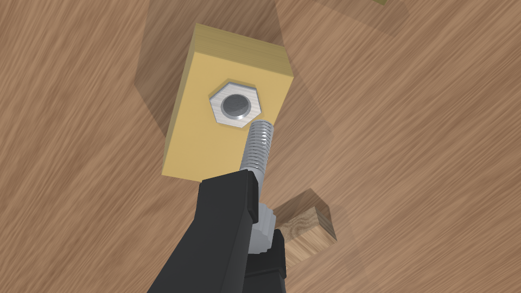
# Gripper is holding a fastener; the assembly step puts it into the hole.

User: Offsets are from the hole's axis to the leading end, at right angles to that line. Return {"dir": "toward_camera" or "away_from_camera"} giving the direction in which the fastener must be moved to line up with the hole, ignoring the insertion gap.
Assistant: {"dir": "away_from_camera"}
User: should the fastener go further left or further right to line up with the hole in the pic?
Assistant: further left
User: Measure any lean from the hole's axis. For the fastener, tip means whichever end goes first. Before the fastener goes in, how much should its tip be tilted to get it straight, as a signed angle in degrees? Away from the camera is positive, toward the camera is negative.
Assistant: +13°
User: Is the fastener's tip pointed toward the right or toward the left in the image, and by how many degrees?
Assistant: Toward the right, 17°
